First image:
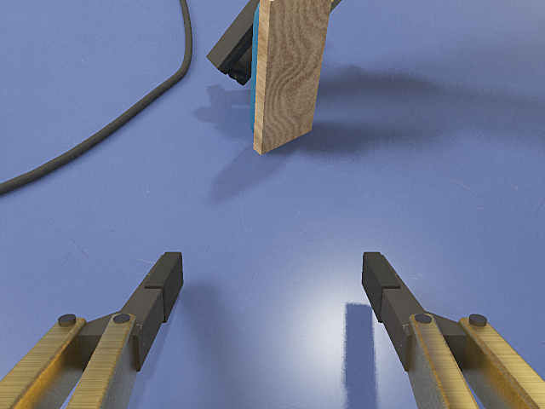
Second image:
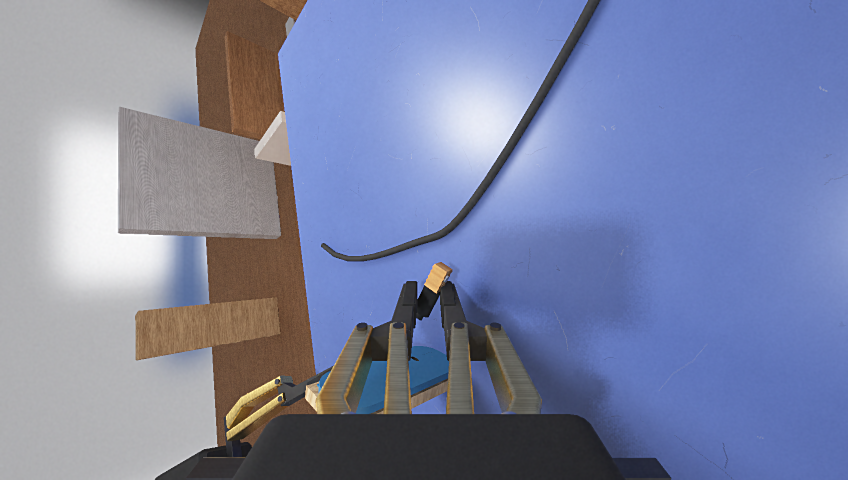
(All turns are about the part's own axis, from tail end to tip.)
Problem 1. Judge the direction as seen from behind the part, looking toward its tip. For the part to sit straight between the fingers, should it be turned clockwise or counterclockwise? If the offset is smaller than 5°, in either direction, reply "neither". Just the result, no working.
Counterclockwise
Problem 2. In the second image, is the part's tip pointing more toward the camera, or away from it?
Away
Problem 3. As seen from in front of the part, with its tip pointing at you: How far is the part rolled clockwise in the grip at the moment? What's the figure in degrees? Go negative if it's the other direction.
-32
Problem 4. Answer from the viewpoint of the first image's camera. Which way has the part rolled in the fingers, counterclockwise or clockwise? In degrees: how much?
Counterclockwise, 32°
